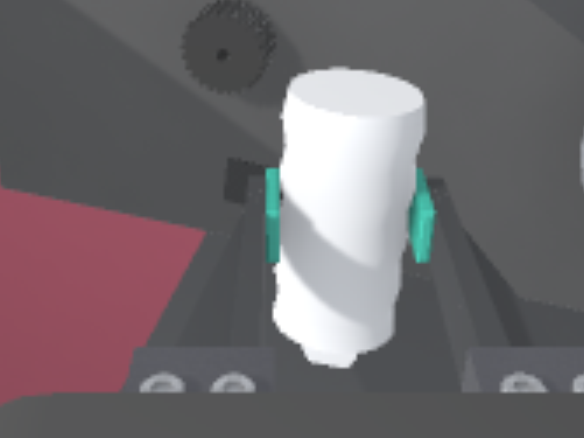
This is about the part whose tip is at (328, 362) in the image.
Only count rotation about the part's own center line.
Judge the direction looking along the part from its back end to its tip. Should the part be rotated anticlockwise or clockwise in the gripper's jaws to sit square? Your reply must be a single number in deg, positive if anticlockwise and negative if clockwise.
13
